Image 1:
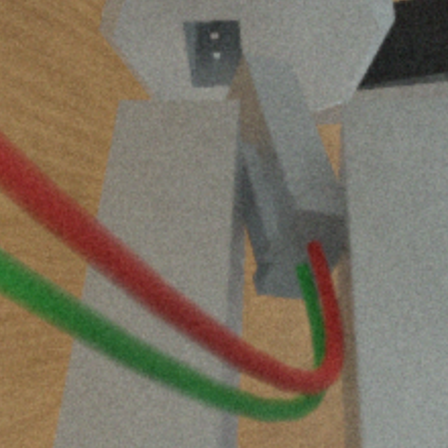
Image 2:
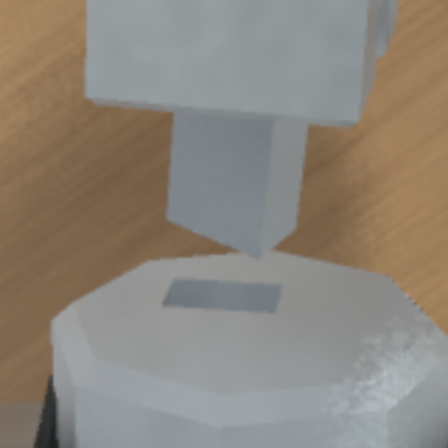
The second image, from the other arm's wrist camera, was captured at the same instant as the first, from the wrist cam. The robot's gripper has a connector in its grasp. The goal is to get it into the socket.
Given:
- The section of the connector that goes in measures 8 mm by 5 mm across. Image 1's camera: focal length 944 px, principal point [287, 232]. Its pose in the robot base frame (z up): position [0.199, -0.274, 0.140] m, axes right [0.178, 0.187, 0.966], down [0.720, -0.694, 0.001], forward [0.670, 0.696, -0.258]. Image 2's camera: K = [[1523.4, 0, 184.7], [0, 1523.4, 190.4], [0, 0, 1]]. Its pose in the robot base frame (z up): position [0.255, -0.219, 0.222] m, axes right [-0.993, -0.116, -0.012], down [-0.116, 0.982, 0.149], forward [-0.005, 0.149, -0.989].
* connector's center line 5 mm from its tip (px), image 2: [236, 168]
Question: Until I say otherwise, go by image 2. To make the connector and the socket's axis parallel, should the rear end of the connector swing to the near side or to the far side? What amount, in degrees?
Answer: 13 degrees to the far side
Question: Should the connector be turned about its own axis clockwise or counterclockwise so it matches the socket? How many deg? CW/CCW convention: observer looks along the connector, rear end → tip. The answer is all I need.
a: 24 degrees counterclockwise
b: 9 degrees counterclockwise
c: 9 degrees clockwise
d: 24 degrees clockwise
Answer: a
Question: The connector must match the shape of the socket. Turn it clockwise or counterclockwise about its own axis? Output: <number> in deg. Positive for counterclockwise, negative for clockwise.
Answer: 24
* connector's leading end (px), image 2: [230, 227]
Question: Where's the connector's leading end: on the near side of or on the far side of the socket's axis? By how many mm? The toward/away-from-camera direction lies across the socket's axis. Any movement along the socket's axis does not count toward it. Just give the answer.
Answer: 4 mm to the near side
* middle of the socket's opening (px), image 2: [223, 295]
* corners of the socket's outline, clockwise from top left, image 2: [174, 277], [283, 284], [275, 313], [160, 305]
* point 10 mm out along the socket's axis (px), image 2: [223, 171]
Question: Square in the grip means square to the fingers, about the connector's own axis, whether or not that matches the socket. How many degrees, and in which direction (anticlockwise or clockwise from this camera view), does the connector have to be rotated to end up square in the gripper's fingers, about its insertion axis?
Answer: 21°, anticlockwise
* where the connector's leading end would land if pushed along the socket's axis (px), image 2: [230, 317]
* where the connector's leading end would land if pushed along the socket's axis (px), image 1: [254, 44]
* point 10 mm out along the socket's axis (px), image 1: [210, 120]
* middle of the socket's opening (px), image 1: [214, 54]
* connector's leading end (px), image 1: [253, 90]
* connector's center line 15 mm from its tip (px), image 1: [284, 186]
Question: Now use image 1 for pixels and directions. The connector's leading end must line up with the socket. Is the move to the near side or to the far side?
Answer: far side
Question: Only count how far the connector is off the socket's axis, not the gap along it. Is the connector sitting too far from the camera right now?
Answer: No
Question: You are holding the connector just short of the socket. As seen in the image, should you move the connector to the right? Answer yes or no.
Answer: No
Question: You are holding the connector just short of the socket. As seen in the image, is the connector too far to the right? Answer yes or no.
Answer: Yes
